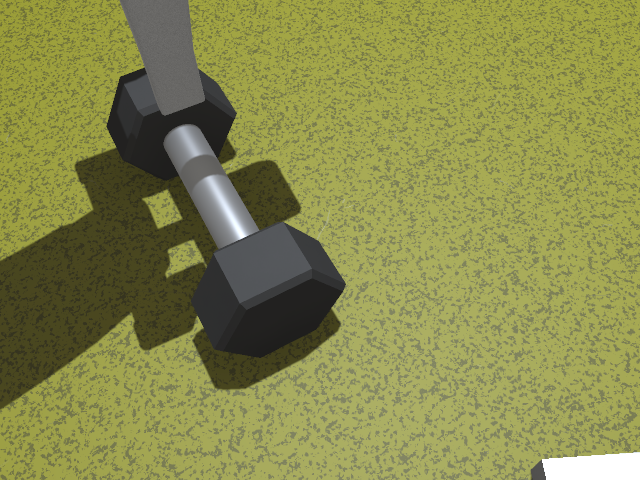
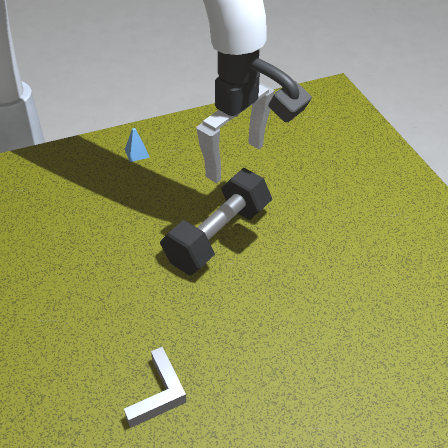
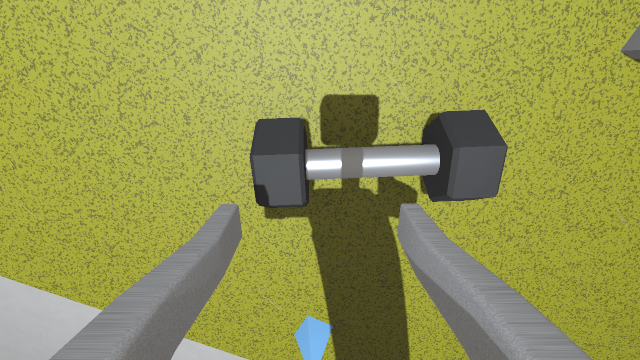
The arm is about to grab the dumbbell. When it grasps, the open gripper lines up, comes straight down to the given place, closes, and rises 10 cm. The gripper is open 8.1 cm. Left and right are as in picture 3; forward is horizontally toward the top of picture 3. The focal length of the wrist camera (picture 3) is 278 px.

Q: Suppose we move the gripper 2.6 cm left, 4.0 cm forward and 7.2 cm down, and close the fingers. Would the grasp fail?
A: Yes
